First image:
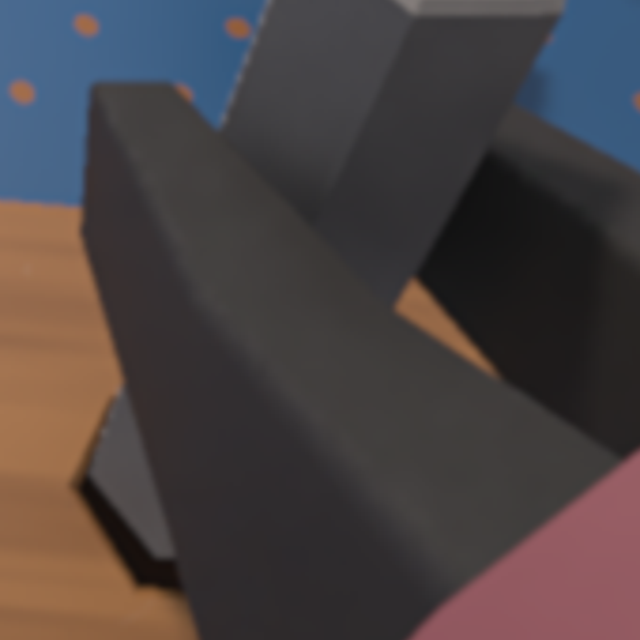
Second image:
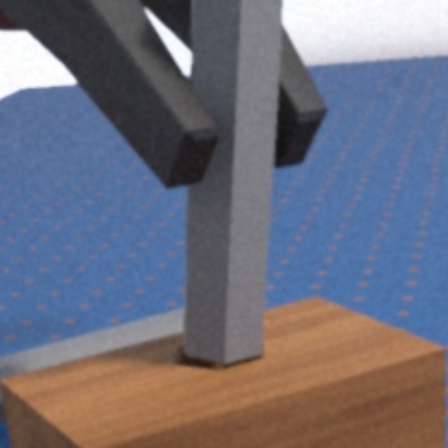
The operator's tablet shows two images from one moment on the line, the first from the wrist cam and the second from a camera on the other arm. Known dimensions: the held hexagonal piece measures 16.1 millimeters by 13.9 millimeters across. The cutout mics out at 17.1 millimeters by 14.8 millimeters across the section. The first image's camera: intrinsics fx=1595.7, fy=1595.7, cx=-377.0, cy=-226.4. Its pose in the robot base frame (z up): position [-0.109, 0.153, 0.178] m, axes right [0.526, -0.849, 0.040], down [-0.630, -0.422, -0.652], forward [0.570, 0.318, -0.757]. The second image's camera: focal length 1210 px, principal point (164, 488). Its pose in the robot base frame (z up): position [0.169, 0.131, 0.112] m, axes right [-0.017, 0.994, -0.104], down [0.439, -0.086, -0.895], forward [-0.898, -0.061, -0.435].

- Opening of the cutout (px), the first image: (178, 496)
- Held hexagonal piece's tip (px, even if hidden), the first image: (181, 476)
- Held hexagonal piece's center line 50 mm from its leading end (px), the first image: (348, 117)
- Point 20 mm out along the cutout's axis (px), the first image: (257, 415)
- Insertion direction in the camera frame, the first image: [-0.04, 0.65, 0.76]
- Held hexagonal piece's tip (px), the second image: (221, 348)
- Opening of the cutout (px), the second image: (219, 352)
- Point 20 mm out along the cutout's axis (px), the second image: (209, 247)
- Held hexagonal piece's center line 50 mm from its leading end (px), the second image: (234, 68)
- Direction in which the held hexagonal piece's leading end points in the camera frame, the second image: [-0.02, 0.85, 0.53]
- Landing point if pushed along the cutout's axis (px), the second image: (222, 354)
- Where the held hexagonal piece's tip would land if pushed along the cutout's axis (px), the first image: (176, 481)
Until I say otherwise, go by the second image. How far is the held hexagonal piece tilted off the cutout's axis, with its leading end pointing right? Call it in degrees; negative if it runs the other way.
-7
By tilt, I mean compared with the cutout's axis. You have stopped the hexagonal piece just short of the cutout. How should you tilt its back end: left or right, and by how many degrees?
Left, 7°
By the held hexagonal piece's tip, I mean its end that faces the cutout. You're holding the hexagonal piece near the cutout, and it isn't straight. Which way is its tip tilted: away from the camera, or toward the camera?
away
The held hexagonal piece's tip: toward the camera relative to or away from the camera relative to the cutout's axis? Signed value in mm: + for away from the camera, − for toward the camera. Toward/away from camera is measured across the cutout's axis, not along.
-1
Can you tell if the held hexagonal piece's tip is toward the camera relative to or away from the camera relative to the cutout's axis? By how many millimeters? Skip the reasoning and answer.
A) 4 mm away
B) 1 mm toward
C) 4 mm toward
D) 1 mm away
B
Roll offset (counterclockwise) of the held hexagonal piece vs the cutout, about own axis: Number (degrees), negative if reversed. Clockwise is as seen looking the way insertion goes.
+4
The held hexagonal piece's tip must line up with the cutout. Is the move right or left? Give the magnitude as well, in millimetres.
Left, 1 mm
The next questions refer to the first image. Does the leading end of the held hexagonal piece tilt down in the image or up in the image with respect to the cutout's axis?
Down
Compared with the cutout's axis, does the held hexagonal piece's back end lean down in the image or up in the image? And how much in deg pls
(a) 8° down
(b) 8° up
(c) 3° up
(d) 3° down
b
